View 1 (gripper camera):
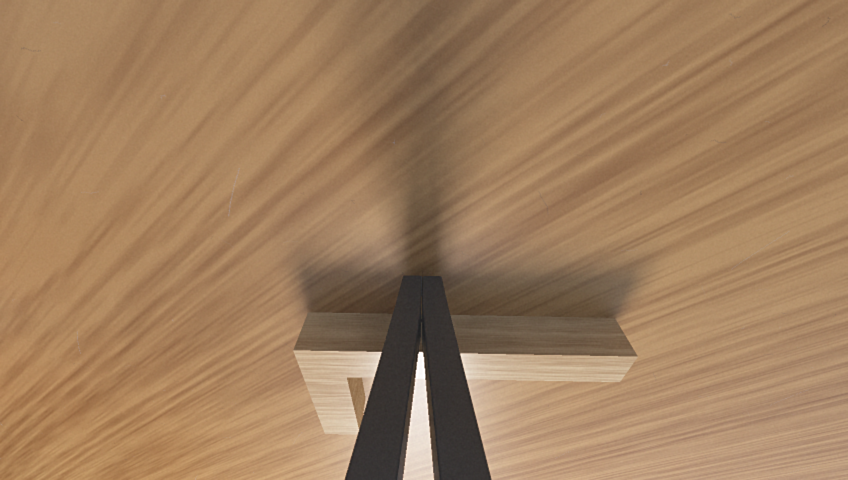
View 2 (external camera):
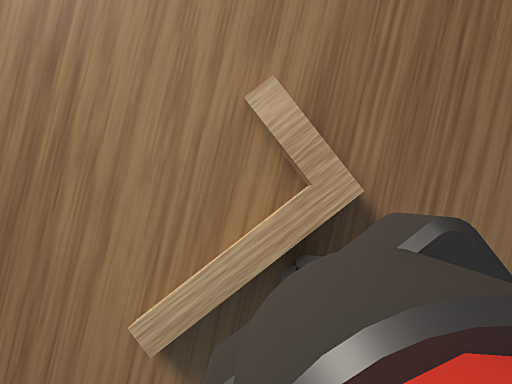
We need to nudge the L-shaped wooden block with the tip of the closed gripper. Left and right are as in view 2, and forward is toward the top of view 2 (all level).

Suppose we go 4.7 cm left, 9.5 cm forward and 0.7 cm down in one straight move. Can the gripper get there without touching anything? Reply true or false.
false
